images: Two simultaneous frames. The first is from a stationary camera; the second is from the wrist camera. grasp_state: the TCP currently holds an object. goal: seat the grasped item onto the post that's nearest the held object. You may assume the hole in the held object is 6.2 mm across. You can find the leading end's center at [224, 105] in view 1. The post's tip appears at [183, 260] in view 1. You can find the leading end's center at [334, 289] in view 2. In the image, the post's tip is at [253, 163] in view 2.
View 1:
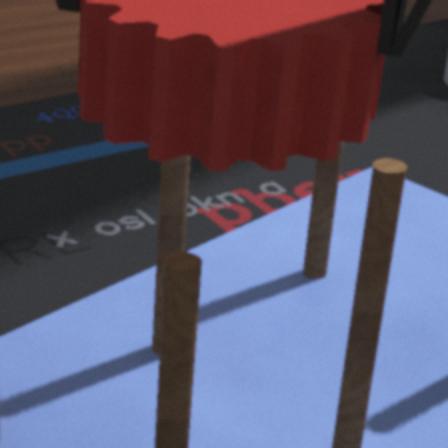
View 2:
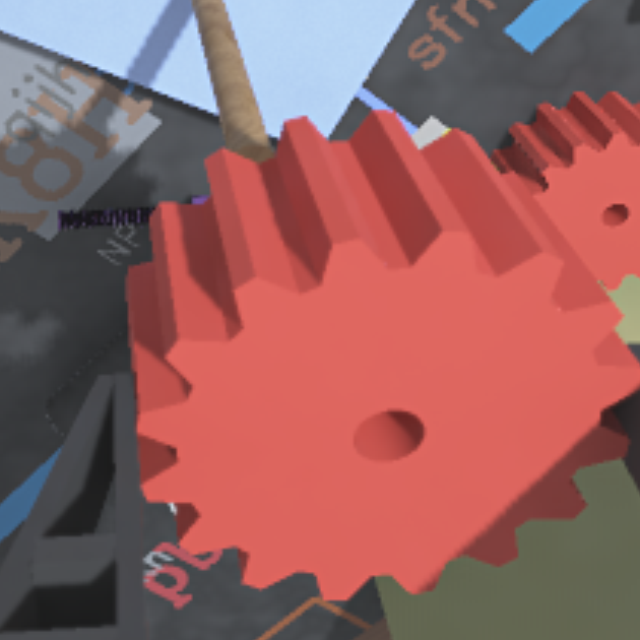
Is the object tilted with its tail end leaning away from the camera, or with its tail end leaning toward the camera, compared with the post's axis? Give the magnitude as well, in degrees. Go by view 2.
Away, 0.7°
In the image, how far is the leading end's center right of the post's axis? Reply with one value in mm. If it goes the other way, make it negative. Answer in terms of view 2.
4.6
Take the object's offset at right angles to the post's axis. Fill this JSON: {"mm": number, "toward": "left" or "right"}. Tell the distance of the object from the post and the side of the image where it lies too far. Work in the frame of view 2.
{"mm": 4.6, "toward": "right"}
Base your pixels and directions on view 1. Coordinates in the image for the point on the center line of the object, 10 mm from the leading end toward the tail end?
[230, 40]
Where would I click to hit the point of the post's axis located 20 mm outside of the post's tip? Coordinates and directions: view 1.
[190, 144]
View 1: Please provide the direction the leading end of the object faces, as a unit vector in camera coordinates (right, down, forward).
[-0.01, 0.81, 0.58]
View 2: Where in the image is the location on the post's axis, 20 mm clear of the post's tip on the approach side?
[282, 267]
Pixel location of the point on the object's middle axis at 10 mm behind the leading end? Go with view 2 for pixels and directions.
[363, 366]
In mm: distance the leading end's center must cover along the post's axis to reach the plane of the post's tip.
26.1 mm
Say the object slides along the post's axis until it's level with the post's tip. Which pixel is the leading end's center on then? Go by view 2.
[285, 147]
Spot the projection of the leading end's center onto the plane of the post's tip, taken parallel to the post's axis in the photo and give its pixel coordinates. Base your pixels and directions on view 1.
[212, 259]
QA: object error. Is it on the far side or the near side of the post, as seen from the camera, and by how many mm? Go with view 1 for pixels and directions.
Far side, 1.0 mm
